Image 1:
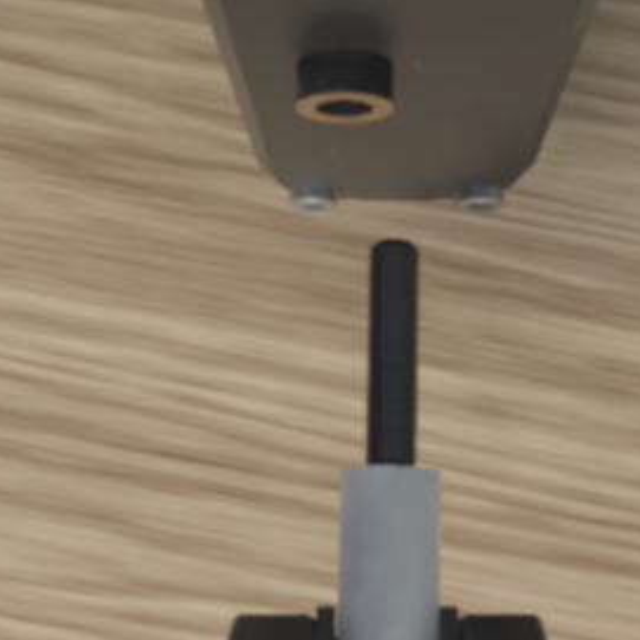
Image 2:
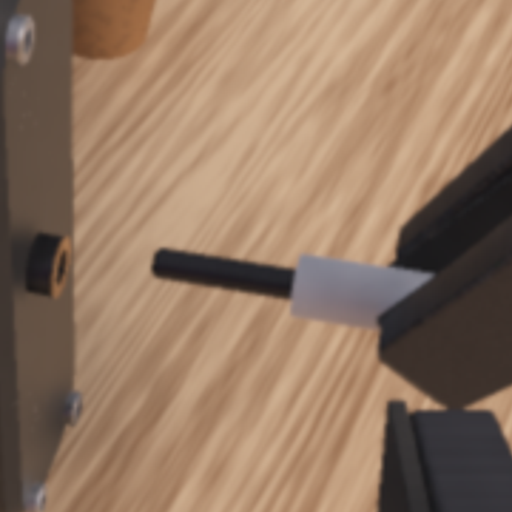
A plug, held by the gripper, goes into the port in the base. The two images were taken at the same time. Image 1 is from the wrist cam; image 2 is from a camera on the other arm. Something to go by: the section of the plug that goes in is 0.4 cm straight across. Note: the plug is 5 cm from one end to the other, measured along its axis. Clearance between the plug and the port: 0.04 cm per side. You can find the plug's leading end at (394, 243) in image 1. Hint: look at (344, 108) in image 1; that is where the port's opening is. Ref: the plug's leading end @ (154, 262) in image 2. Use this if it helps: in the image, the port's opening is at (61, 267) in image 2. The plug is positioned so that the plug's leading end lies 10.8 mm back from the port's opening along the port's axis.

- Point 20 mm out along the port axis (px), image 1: (344, 359)
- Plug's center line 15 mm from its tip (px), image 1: (391, 432)
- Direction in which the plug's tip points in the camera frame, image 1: [0.02, -0.99, 0.11]
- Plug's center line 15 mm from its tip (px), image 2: (272, 281)
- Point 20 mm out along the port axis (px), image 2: (219, 298)
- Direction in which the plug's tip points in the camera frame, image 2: [-0.97, -0.16, 0.20]
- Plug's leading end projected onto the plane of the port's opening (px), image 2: (70, 246)
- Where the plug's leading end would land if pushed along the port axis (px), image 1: (394, 107)
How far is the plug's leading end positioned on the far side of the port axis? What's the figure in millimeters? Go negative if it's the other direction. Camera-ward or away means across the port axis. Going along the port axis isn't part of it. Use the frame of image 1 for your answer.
-0.2
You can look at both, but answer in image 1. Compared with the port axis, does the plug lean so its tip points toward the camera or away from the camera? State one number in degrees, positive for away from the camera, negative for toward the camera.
3
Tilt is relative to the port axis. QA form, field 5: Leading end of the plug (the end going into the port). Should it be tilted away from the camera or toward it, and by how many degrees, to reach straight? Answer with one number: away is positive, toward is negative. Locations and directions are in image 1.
-3°
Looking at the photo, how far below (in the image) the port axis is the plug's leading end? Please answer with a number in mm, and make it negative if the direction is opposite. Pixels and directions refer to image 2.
-2.8
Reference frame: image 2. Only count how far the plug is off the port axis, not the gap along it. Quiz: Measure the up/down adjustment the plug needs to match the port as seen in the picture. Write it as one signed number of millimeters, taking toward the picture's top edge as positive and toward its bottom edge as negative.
-2.8 mm
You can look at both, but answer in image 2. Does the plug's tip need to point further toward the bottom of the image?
No
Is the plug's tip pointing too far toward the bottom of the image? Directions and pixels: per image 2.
Yes
